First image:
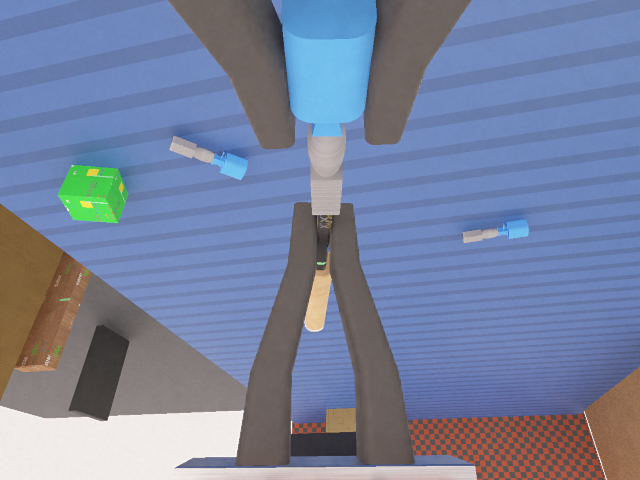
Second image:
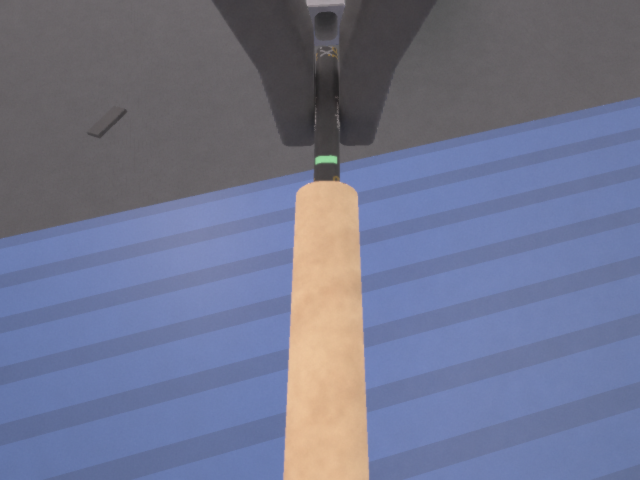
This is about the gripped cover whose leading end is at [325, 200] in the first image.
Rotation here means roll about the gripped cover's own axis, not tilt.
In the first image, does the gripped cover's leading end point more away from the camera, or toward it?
away
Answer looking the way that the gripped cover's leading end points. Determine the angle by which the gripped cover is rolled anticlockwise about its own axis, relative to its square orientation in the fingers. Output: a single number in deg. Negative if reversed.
-0.3
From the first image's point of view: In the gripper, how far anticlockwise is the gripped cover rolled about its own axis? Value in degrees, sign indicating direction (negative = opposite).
-0.3
